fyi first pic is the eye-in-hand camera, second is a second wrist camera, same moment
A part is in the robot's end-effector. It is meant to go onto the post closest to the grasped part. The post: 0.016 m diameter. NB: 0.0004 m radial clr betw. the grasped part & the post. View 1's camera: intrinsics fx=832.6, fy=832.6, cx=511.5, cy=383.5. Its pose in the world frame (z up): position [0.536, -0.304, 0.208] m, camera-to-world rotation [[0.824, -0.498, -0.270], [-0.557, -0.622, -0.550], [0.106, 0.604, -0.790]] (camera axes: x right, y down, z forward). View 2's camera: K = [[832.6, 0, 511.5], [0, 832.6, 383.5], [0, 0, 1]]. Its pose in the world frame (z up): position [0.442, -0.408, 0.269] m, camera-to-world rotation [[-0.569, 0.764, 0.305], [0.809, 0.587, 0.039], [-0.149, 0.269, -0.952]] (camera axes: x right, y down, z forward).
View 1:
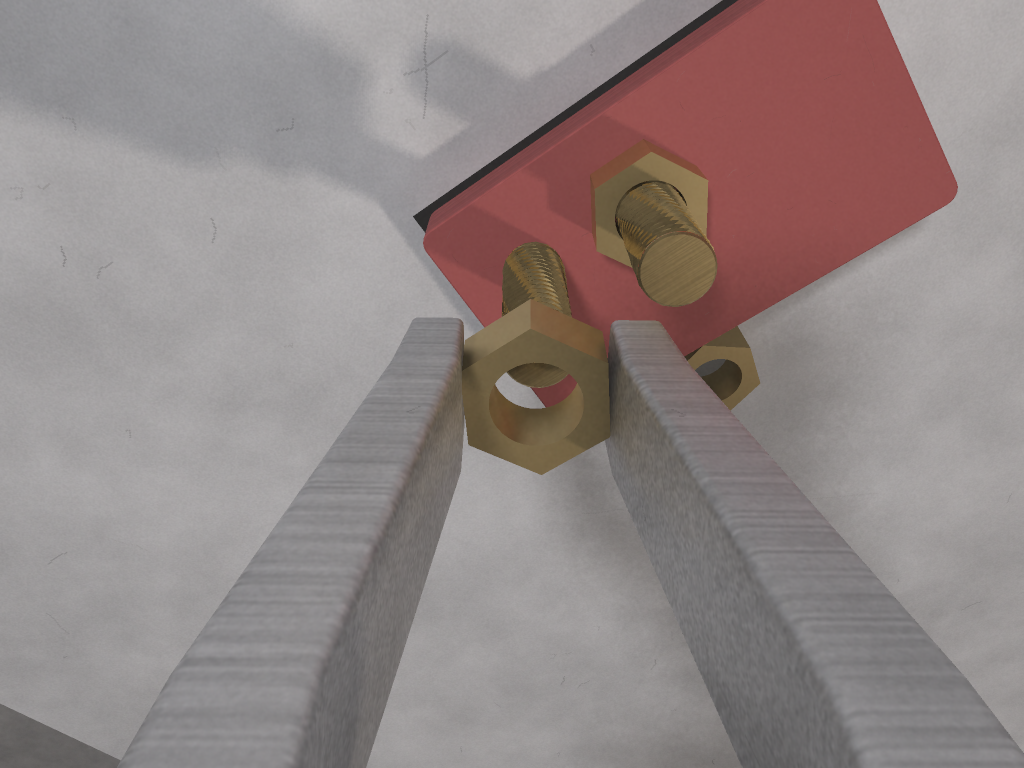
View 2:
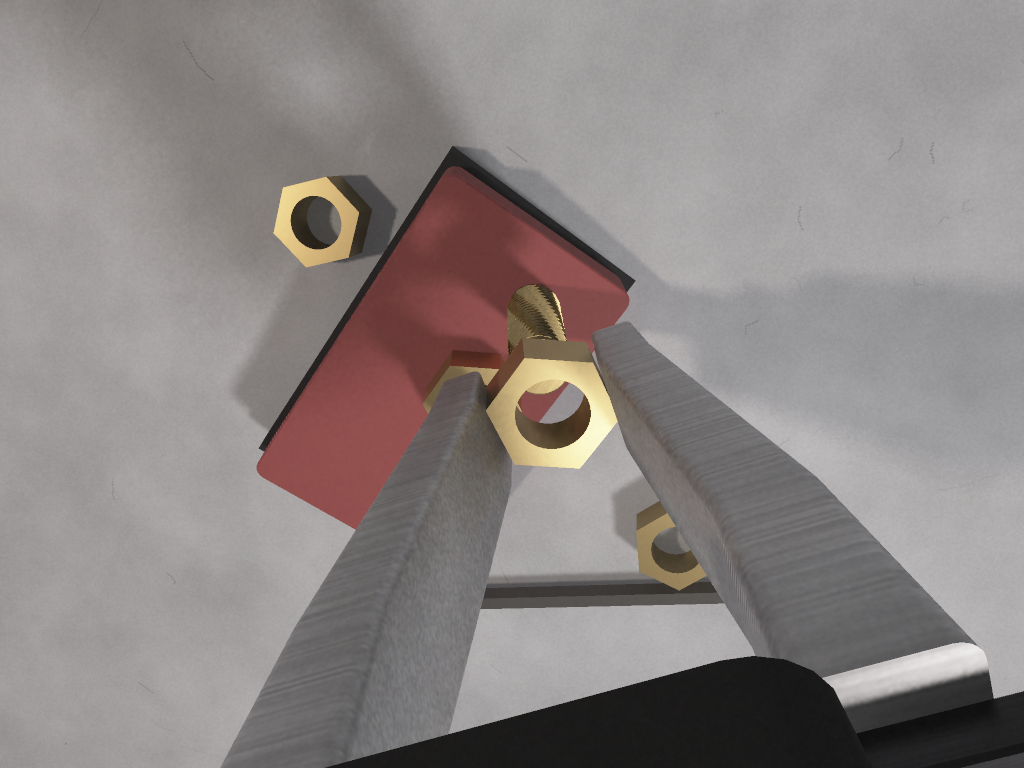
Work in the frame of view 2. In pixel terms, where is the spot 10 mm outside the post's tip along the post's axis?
[541, 381]

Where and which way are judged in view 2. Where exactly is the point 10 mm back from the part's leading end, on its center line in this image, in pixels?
[551, 408]

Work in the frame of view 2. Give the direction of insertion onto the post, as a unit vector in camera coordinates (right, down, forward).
[-0.01, -0.38, 0.93]

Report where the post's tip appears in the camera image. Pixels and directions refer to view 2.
[540, 366]

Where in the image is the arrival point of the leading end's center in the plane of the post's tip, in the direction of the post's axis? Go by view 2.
[546, 373]

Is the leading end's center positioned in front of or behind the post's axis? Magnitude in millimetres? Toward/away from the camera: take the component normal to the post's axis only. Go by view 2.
behind, 2.1 mm

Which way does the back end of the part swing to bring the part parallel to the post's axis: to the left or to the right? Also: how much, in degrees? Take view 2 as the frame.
left, 1°

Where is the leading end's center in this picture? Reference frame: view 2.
[548, 391]

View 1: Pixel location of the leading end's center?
[535, 370]

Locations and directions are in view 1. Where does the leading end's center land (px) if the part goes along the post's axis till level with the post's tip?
[534, 345]

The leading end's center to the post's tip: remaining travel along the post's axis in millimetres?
11.1 mm

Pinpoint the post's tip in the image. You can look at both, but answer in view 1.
[538, 355]
